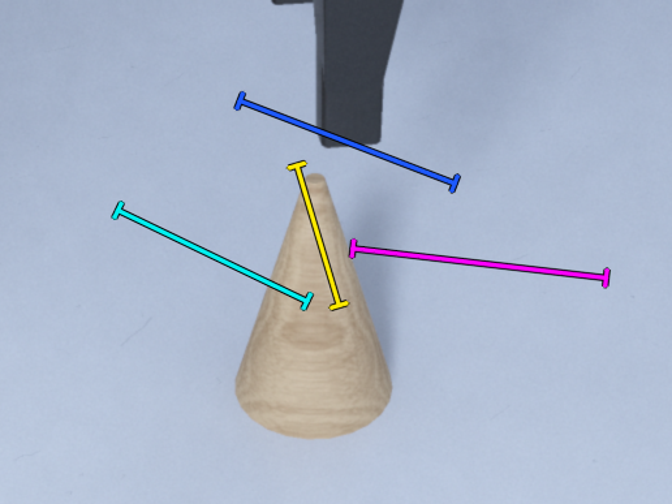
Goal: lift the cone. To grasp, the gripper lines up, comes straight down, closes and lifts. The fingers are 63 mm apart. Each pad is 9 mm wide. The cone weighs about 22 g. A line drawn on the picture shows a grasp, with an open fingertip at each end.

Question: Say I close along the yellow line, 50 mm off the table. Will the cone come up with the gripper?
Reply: Yes.
